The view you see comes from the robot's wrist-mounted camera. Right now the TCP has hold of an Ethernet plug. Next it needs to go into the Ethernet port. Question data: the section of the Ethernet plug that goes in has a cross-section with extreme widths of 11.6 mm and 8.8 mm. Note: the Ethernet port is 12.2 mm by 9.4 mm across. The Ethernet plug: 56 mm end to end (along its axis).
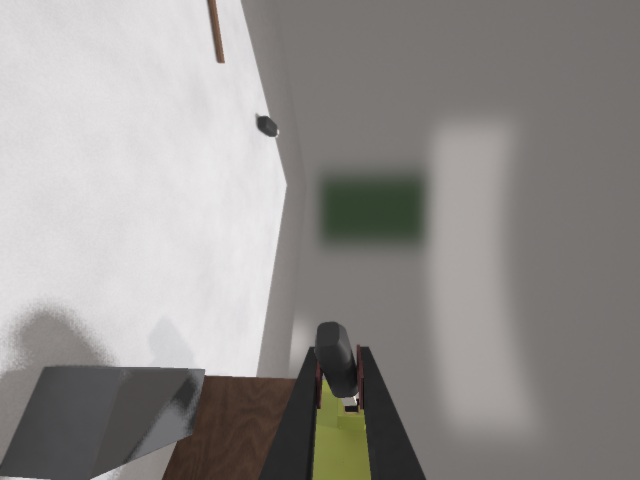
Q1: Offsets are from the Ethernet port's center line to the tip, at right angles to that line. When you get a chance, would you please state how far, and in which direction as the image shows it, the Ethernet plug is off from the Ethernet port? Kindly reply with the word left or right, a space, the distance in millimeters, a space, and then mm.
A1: left 1.2 mm
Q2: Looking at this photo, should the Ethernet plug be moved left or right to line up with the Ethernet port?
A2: It should be moved right.
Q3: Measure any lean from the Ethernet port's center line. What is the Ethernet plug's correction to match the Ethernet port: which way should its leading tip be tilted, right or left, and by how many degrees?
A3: Left, 9.9 degrees
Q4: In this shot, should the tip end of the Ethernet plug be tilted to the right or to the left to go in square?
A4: It should be tilted to the left.
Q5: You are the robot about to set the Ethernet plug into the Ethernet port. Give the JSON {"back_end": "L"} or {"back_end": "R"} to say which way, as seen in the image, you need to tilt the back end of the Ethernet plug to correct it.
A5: {"back_end": "R"}
